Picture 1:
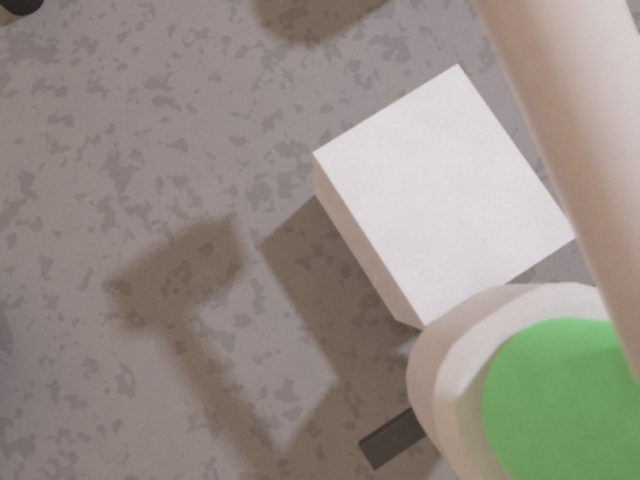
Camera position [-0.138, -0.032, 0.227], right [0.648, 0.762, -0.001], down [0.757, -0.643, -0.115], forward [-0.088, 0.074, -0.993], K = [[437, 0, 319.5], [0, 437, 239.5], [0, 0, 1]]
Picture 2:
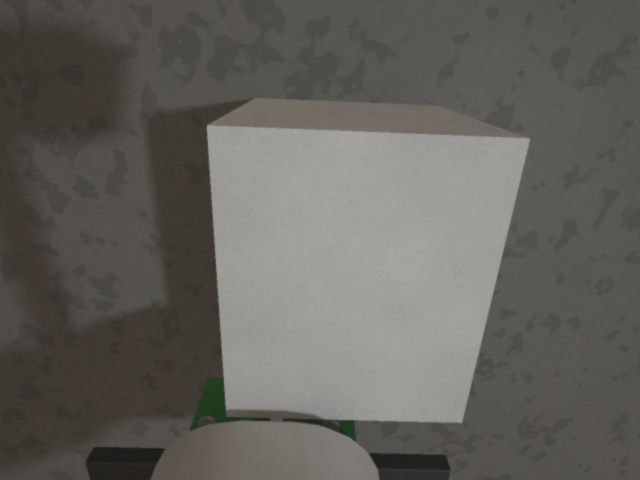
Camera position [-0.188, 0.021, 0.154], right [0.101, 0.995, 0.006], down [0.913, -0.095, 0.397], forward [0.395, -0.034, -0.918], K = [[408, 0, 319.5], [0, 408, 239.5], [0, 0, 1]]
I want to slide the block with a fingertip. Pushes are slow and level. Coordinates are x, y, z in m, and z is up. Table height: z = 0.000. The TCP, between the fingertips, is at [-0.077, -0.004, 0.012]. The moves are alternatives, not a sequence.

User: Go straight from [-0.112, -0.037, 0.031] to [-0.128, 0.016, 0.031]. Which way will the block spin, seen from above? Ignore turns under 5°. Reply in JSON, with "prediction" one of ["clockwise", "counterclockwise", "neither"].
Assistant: {"prediction": "counterclockwise"}

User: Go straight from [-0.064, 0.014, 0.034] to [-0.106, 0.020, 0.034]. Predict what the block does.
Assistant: It slides along with almost no turn.
